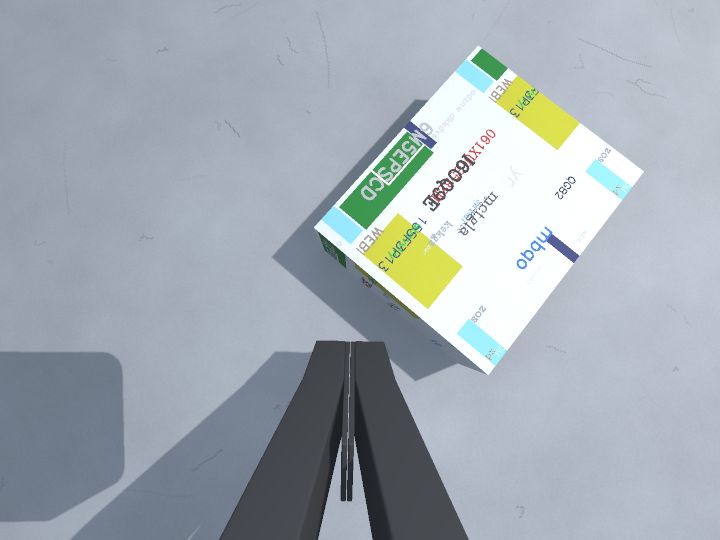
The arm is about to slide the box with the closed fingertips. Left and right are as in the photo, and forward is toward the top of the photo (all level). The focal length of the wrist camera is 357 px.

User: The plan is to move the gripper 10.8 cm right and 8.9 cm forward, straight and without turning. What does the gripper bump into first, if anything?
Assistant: The box
